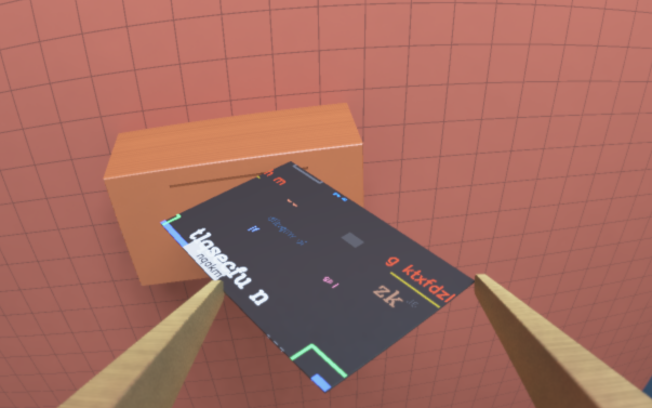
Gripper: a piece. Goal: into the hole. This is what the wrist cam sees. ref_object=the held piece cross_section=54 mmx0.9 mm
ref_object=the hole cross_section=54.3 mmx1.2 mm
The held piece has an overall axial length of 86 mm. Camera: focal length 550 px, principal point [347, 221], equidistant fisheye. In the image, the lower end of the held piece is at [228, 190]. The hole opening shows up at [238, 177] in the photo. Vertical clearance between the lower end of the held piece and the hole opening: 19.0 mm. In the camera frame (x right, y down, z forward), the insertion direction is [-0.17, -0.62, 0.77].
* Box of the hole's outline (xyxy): [172, 167, 305, 187]
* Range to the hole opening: 21.3 cm
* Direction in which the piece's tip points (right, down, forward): [-0.66, -0.45, 0.60]
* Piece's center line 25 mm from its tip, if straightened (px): [228, 236]
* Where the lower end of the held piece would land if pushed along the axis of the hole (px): [228, 161]

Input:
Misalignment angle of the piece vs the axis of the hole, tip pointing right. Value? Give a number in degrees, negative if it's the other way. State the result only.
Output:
-31

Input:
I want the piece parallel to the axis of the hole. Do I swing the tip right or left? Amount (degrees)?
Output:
31° right

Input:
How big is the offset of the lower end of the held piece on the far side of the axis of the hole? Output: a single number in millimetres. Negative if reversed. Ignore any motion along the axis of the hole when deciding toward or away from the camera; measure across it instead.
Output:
-7.0

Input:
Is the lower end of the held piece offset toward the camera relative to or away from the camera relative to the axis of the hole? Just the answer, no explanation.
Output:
Toward

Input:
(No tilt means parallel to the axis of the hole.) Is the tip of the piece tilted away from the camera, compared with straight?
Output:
Yes

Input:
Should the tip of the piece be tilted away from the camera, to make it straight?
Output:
No

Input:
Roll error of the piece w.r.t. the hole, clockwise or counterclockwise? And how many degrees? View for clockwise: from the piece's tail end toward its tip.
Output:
1° clockwise
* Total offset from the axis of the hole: 7.8 mm
